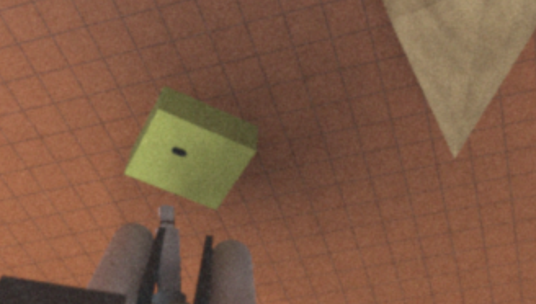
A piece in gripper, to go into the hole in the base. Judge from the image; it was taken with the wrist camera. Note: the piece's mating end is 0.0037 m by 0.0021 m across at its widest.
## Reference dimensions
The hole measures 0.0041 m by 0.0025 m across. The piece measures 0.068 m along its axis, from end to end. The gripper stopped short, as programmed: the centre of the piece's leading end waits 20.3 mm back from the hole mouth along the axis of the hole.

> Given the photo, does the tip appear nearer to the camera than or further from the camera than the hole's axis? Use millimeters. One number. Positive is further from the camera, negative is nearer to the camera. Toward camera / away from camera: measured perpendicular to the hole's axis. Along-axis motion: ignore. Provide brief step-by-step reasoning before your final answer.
Tip at (166, 207), hole at (179, 151)
Gap along the axis ≈ 20.3 mm
Pushed straight in, it lands at (177, 157)
Its miss has a component of 5.3 px further from the camera
Scale that way ≈ 2.69 px/mm
Offset = 5.3 / 2.69 = 2.0 mm
Answer: 2.0
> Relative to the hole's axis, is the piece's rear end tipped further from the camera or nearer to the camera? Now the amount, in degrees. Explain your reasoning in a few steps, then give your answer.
If it were straight, the piece would be seen about 46° from end-on
It's seen about 49° from end-on
Its rear end leans 49 - 46 = 3° further from the camera, so its tip points nearer to the camera
Answer: 3 degrees further
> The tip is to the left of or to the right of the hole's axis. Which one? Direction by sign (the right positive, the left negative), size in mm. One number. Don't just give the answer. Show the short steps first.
Tip at (166, 207), hole at (179, 151)
Gap along the axis ≈ 20.3 mm
Pushed straight in, it lands at (177, 157)
Its miss has a component of 0.2 px to the left
Scale that way ≈ 3.62 px/mm
Offset = 0.2 / 3.62 = 0.1 mm
Answer: -0.1
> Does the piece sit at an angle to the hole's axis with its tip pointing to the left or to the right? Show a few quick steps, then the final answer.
Tip at (166, 207)
20 mm back along its center line: (168, 271)
If it were straight, that would be at (154, 267)
The difference has a component of 15.0 px to the right
At about 4.23 px/mm, that's 15.0 / 4.23 = 3.5 mm
Its rear end leans asin(3.5 / 20) = 10° that way, so its tip points to the left
Answer: Left
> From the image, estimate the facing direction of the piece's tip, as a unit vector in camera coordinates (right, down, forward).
[-0.12, -0.73, 0.68]
